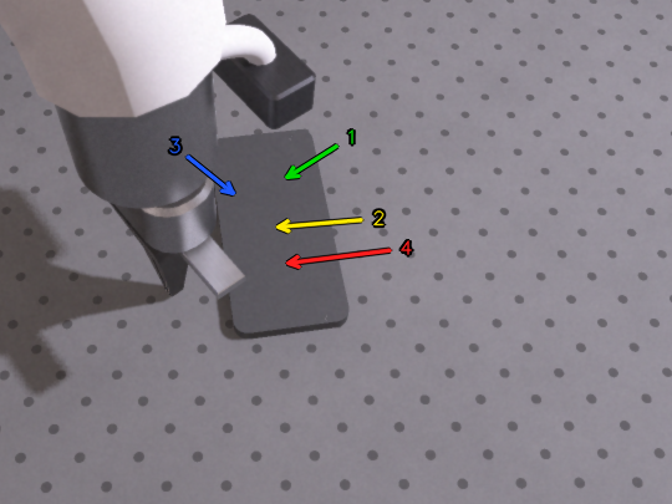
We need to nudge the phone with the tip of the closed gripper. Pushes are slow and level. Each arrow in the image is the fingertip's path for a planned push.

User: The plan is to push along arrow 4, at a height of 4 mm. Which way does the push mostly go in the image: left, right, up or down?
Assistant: left

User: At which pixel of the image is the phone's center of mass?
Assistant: [275, 227]

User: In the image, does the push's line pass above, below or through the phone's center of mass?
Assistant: Below it

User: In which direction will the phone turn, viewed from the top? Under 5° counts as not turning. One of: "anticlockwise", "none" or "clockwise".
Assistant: clockwise
